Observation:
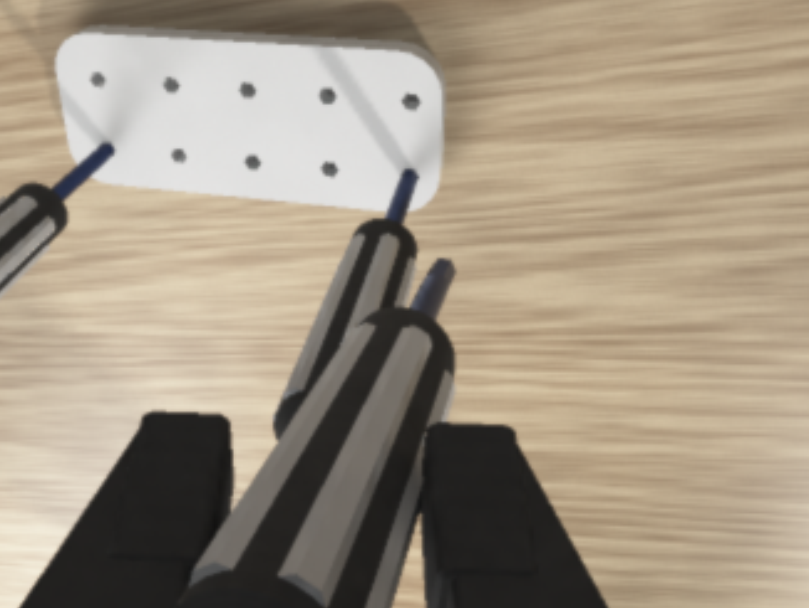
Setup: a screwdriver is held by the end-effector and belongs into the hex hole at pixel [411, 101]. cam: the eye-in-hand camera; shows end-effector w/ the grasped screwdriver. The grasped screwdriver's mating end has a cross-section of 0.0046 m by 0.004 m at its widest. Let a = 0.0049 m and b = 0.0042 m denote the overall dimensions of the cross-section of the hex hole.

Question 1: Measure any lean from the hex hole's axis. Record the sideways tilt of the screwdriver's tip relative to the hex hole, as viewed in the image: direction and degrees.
Right, 5.4°
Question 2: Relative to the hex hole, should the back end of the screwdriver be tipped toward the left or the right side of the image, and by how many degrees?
Toward the right side, 5.4 degrees
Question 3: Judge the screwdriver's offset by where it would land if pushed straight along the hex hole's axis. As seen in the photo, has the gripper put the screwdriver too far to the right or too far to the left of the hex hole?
It has put it too far to the right.
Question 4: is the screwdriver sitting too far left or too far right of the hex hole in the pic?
too far right
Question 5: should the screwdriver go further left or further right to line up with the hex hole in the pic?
further left
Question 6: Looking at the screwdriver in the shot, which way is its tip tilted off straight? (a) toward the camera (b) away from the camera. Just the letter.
b
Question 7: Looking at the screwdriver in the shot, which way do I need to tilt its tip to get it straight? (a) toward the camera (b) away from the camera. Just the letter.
a
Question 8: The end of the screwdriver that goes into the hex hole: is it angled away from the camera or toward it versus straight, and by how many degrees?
Away from the camera, 14.0°
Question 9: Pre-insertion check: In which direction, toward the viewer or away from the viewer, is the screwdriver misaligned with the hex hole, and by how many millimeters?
Away from the viewer, 2.3 mm
